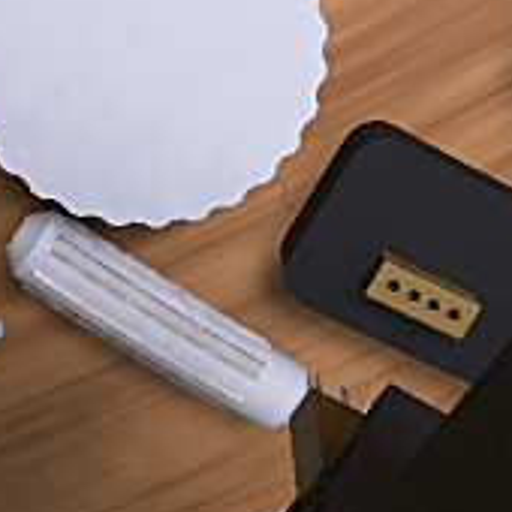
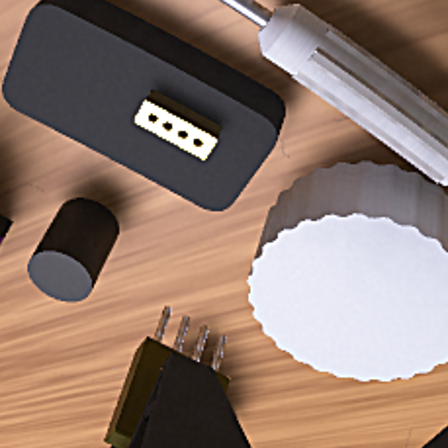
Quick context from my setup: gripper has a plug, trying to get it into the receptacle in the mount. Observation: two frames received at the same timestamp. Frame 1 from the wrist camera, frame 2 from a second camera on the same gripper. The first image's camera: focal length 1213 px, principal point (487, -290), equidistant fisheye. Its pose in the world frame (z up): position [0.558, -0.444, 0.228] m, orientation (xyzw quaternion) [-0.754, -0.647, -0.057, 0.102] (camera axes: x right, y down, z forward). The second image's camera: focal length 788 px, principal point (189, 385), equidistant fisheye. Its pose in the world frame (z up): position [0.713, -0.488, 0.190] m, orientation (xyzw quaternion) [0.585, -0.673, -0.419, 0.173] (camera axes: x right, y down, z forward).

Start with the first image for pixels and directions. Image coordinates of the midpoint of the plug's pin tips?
(354, 398)
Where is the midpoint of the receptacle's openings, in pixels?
(423, 301)
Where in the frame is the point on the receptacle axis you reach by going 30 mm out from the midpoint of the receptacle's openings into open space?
(464, 389)
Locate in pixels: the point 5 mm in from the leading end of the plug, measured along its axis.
(358, 418)
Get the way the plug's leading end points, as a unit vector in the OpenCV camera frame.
[-0.20, 0.11, 0.97]
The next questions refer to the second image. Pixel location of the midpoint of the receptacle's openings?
(175, 130)
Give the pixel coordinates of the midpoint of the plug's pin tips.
(195, 322)
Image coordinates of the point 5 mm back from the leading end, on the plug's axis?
(188, 345)
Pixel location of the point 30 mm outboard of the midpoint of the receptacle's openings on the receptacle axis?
(129, 221)
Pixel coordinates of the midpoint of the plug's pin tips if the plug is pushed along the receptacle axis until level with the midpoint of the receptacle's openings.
(251, 166)
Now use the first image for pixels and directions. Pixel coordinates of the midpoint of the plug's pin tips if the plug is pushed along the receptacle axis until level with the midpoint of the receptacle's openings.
(318, 258)
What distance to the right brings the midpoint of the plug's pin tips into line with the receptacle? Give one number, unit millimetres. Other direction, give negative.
13
